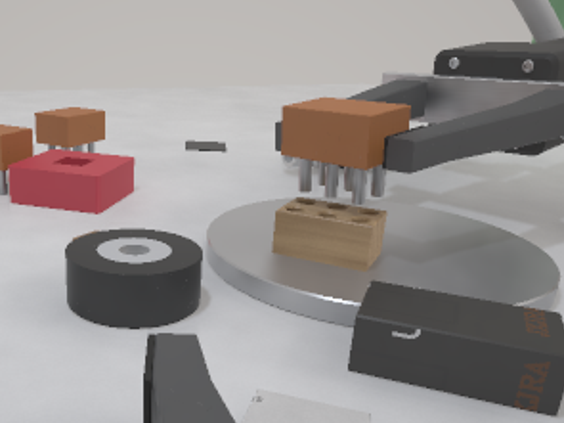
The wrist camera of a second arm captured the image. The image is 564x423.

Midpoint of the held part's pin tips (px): (340, 193)
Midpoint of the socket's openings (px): (332, 210)
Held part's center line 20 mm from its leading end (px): (343, 139)
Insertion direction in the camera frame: [-0.04, 0.92, 0.39]
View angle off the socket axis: 75 deg
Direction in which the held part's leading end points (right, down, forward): [0.04, 0.91, 0.41]
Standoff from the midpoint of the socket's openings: 5.1 mm
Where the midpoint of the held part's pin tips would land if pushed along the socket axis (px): (338, 206)
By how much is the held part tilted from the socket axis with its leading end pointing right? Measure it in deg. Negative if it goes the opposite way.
4
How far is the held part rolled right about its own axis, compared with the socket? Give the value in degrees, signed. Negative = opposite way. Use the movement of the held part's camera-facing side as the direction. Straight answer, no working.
-20
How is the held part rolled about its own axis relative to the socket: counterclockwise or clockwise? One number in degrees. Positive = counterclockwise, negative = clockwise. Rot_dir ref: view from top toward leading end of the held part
-20
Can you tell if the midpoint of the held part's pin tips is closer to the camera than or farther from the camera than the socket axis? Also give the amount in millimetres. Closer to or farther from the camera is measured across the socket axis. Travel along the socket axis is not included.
Hard to tell from this view: somewhere between 2.0 mm closer and 9.0 mm farther. I'd look again from closer, or from another side.
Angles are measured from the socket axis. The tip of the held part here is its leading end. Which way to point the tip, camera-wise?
Toward the camera.
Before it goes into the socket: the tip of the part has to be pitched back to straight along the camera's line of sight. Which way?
Toward the lens
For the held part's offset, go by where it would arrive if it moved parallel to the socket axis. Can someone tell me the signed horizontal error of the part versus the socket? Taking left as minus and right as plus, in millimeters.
+2.2 mm
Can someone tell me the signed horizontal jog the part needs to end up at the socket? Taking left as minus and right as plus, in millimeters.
-2.2 mm
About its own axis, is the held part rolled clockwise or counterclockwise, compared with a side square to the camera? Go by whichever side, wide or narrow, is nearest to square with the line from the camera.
Clockwise
